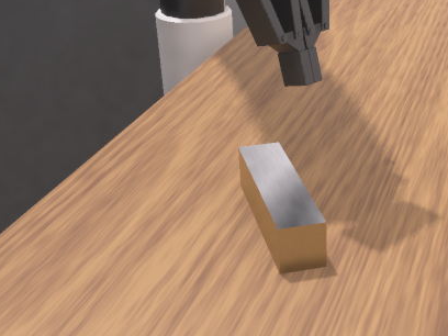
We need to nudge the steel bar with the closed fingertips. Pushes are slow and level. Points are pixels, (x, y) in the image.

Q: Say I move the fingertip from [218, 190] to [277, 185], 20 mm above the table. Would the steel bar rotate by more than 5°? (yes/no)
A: yes
